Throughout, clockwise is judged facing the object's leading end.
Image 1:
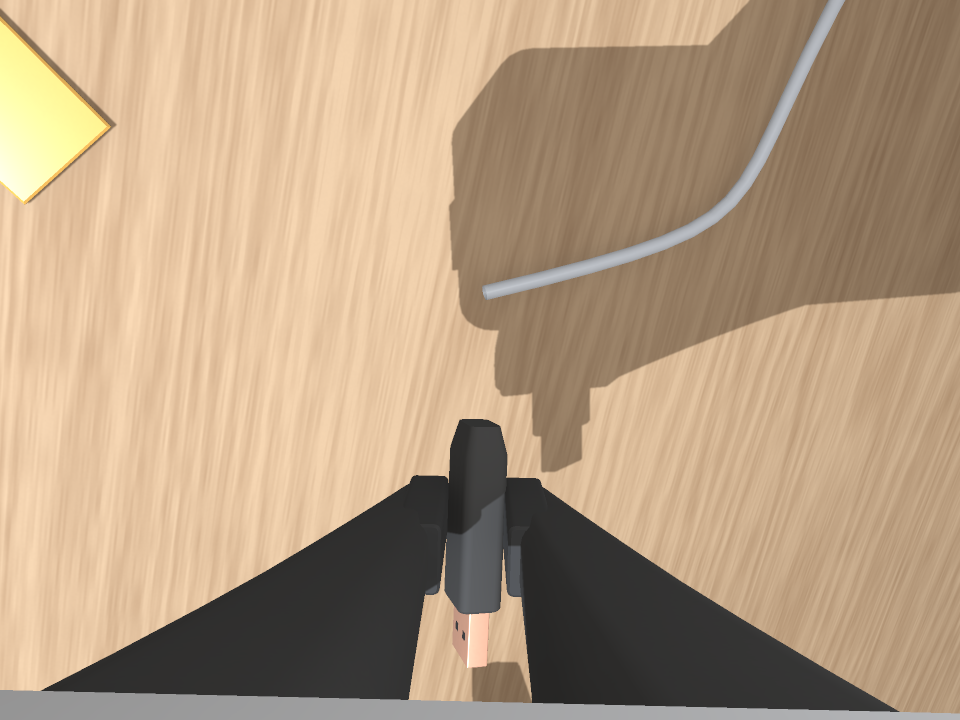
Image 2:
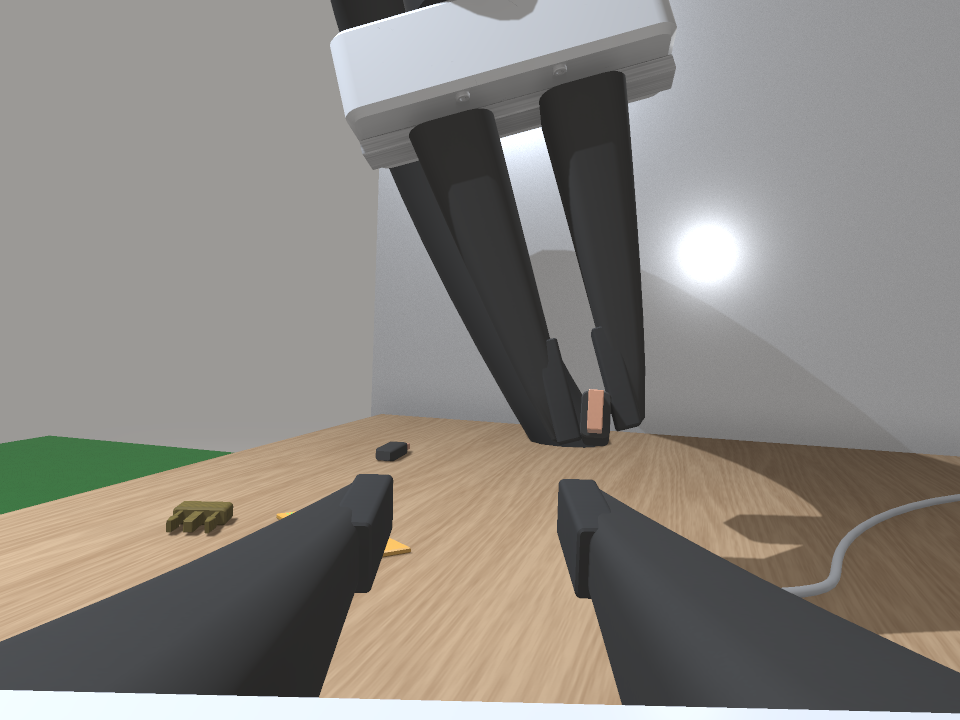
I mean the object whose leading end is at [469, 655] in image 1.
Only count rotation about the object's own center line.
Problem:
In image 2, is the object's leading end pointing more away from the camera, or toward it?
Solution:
toward
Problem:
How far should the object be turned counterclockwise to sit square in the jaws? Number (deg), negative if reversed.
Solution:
17
